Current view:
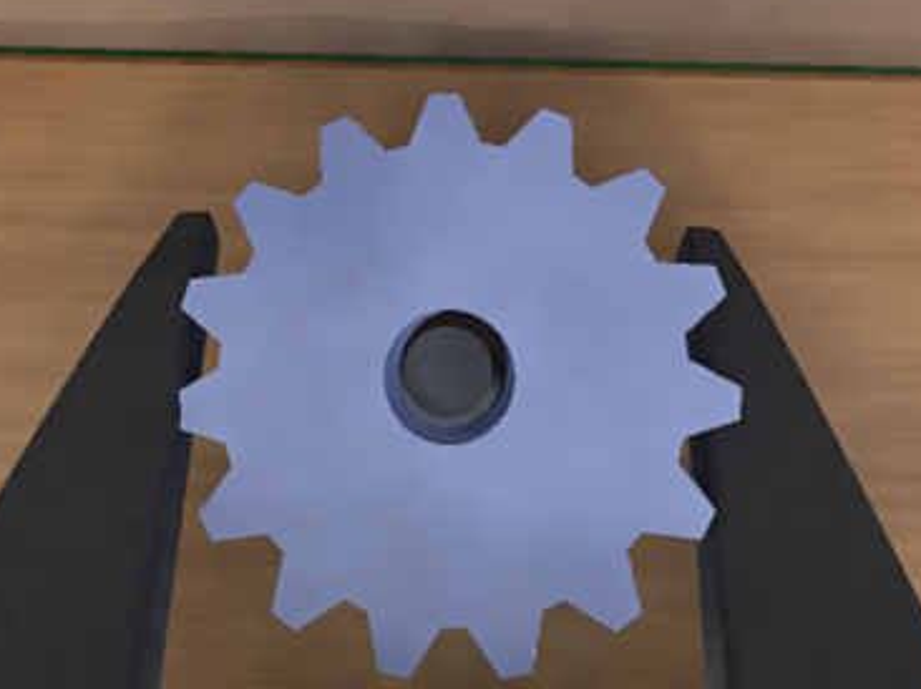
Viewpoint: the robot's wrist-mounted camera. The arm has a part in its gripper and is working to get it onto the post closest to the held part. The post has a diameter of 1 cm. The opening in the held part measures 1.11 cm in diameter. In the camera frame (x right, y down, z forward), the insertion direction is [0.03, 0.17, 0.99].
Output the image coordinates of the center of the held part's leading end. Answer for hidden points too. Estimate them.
(459, 371)
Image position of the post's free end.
(447, 372)
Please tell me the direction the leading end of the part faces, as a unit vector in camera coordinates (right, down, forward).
[0.10, 0.17, 0.98]
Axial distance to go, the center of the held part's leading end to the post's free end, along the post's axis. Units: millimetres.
Hard to tell when looking along the axis: roughly 0 to 13 mm. A side view would help.
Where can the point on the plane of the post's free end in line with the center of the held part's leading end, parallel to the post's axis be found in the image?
(461, 369)
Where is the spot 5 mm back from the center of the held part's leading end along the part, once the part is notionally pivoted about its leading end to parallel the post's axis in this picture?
(457, 374)
